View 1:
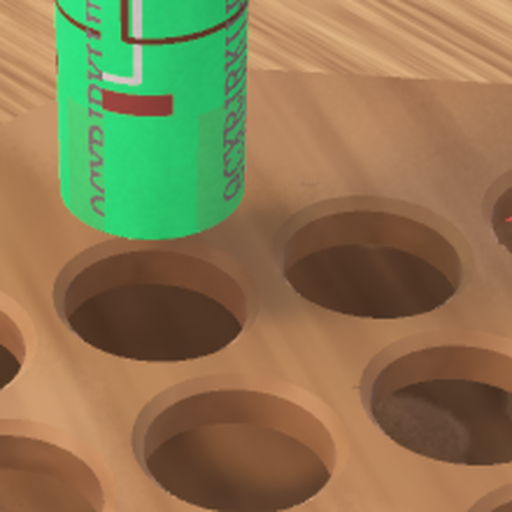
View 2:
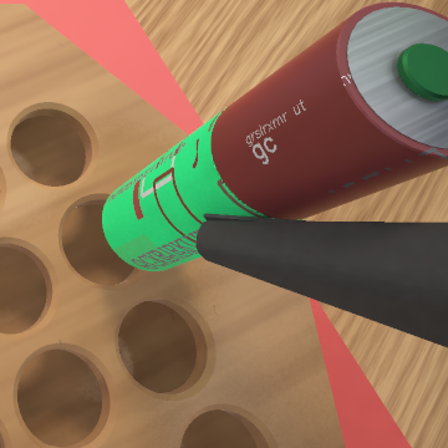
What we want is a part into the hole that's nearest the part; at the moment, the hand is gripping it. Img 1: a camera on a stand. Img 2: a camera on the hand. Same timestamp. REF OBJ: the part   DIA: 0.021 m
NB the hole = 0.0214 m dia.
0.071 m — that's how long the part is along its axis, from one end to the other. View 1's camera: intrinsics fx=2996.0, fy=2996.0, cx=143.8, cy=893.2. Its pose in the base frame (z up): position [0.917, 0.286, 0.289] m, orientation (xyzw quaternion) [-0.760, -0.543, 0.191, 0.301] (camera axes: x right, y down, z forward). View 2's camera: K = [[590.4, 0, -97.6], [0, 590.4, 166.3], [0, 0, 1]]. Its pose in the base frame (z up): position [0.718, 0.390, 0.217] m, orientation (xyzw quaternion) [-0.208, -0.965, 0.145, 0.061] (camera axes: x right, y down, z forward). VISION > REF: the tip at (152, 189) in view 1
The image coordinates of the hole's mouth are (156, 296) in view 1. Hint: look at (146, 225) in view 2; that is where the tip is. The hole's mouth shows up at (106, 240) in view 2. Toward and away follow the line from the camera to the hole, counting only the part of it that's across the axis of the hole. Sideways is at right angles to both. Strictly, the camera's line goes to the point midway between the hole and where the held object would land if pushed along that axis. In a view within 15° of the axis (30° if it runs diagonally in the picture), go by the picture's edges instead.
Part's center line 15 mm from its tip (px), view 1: (151, 72)
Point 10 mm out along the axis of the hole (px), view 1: (160, 224)
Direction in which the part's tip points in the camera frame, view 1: [0.01, 0.69, 0.72]
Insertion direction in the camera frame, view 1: [-0.04, 0.67, 0.75]
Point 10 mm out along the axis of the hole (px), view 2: (123, 232)
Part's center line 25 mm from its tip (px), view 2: (208, 192)
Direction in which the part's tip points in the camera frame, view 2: [-0.08, 0.35, 0.93]
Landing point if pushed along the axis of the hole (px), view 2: (125, 235)
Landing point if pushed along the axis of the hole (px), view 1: (148, 269)
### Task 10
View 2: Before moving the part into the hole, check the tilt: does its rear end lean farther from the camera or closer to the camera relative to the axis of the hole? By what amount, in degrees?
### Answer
3 deg farther
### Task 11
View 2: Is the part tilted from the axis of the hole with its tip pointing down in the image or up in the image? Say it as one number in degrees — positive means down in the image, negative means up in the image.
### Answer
+2
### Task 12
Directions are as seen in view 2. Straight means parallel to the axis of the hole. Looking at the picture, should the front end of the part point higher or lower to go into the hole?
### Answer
higher
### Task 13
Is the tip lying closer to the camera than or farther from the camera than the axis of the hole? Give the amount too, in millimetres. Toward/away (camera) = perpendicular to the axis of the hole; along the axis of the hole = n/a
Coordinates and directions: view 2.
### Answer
5.1 mm farther
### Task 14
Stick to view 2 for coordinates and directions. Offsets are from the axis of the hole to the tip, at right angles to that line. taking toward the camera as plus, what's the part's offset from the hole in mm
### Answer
-5.1 mm
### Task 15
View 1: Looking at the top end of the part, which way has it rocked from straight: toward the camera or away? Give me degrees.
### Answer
Away from the camera, 2°
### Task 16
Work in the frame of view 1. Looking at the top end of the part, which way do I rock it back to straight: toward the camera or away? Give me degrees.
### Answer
Toward the camera, 2°
